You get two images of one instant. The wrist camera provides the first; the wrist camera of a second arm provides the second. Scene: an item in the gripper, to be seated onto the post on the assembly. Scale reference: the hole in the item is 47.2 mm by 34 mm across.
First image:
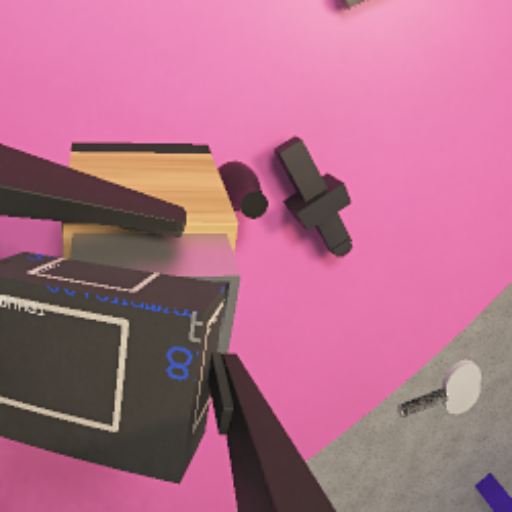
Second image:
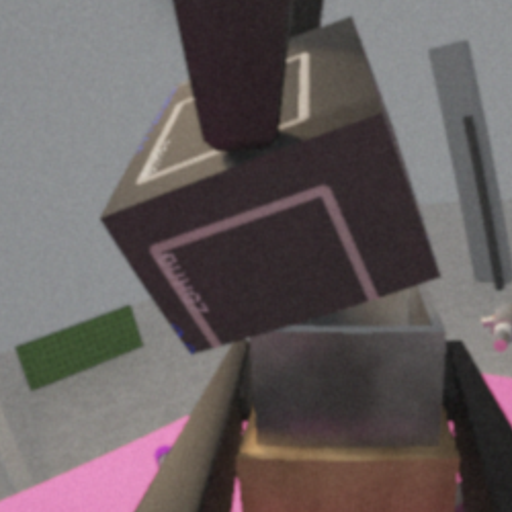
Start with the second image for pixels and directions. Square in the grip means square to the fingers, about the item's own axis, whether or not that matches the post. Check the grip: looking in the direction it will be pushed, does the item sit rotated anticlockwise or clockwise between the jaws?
It sits rotated clockwise between the jaws.
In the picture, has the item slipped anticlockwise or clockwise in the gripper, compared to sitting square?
clockwise
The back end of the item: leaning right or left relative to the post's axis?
Left
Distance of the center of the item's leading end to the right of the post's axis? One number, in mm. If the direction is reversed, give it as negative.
-7.2
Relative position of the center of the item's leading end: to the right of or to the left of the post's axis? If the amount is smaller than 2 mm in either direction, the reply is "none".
Left
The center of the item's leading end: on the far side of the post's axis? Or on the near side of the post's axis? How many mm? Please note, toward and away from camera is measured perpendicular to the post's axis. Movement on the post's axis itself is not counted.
10.7 mm to the near side
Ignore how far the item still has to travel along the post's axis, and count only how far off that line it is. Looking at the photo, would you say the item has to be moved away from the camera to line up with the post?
Yes
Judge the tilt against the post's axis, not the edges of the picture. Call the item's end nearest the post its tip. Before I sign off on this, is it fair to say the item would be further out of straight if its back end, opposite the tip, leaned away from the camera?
No
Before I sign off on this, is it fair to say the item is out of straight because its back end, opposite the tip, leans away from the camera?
No
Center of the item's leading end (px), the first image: [113, 341]
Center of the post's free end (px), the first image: [152, 324]
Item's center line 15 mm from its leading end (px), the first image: [90, 361]
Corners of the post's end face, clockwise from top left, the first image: [68, 275], [240, 275], [225, 365], [70, 366]
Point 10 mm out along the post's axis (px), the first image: [154, 347]
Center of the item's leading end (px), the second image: [309, 224]
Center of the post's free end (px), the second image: [348, 290]
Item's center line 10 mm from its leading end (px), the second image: [287, 177]
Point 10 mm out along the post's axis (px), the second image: [348, 241]
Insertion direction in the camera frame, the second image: [0.00, 0.99, 0.13]
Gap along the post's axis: 15.6 mm
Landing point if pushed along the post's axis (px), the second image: [310, 308]
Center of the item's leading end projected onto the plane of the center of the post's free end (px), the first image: [113, 304]
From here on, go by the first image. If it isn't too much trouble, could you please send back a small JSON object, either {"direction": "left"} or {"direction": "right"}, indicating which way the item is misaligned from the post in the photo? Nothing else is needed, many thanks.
{"direction": "left"}
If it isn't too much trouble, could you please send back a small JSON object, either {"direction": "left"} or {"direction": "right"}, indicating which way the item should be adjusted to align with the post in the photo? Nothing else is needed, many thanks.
{"direction": "right"}
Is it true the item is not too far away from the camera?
Yes
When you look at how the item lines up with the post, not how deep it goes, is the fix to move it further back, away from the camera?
Yes
